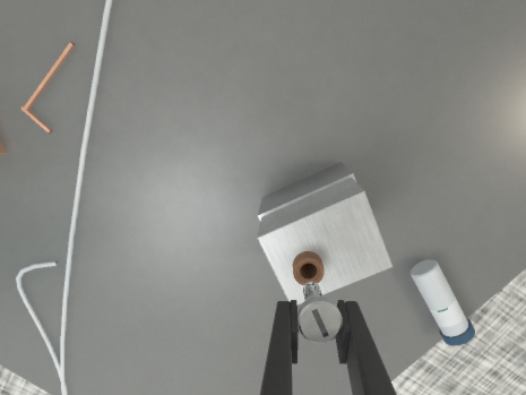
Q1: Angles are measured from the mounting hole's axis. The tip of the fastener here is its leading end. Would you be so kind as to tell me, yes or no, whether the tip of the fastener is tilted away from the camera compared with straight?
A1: Yes
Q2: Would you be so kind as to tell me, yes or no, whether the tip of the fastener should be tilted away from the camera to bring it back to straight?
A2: No
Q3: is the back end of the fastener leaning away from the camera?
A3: no
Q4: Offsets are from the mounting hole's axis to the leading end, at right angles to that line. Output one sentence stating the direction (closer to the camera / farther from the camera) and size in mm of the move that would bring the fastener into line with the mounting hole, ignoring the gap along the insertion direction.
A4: Move it 1.3 mm farther from the camera.
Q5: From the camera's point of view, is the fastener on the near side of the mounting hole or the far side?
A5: The near side.
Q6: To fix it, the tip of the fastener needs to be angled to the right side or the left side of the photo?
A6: It needs to be angled to the right side.
